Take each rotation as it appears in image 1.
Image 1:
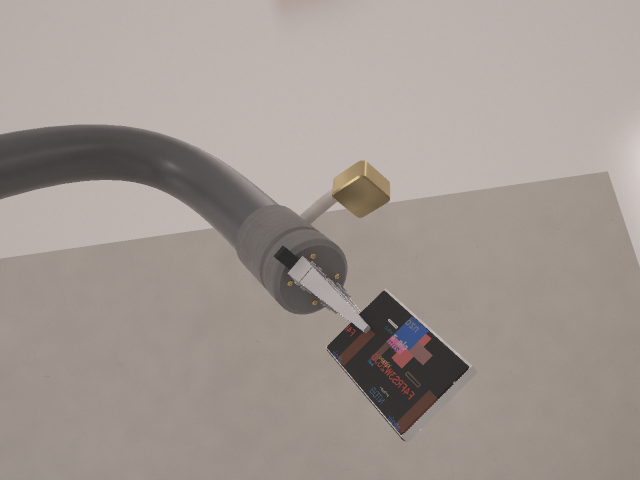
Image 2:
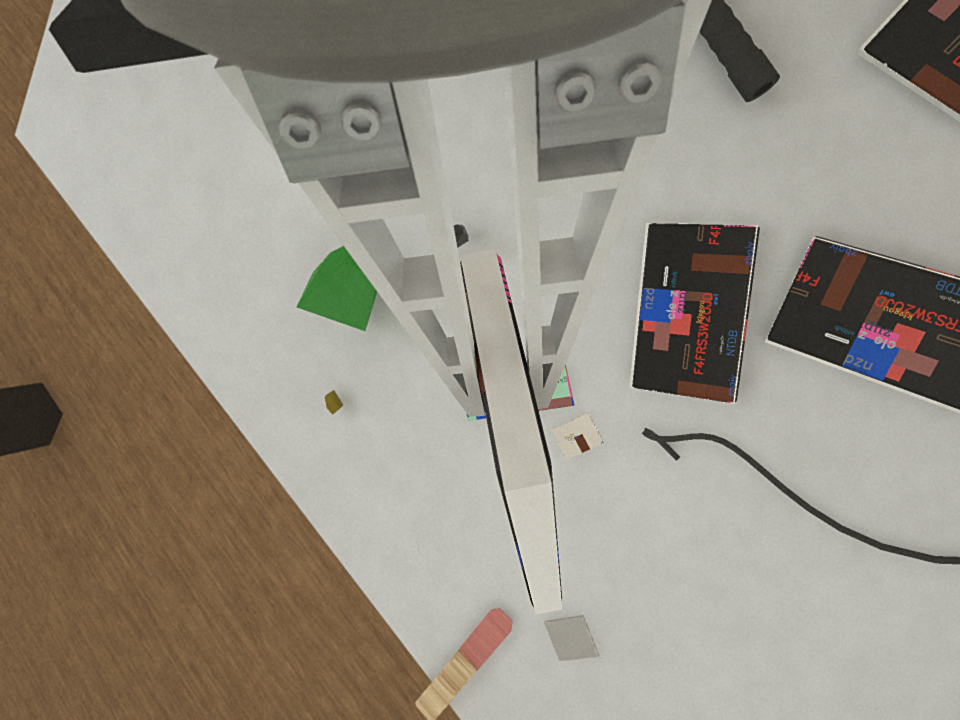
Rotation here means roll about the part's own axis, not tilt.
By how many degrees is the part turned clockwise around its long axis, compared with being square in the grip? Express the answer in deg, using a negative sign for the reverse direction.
5

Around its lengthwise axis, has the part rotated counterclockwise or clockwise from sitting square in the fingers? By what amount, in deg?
5° clockwise
